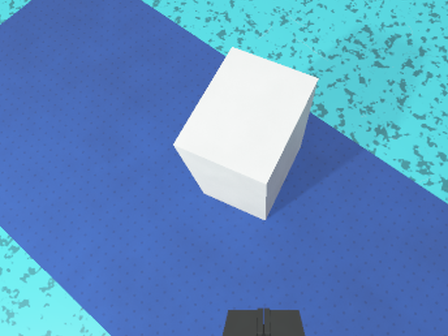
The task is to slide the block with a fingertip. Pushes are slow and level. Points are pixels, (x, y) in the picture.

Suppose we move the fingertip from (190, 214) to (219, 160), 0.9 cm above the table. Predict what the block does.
It slides, and turns clockwise by about 30° (seen from above).
